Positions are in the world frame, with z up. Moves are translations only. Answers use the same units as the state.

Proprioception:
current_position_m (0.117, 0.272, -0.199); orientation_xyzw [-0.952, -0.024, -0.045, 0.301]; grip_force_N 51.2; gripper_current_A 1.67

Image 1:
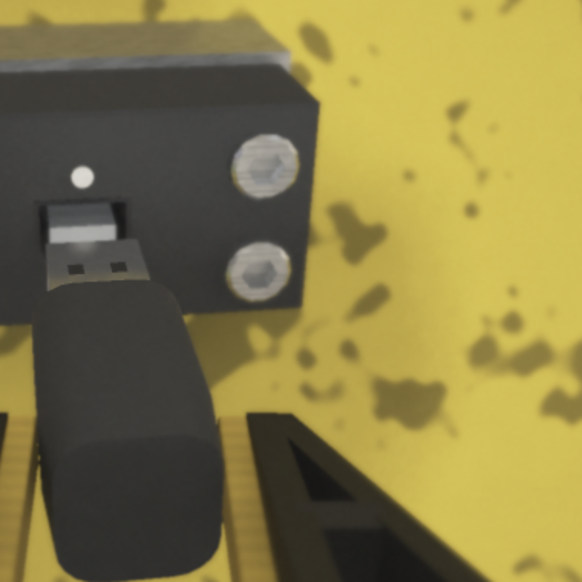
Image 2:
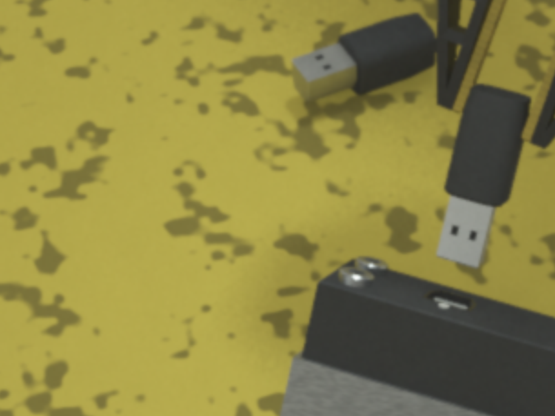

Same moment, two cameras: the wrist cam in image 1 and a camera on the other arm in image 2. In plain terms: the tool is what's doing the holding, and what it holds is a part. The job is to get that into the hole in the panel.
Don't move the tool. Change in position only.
(0.000, 0.000, 0.000)
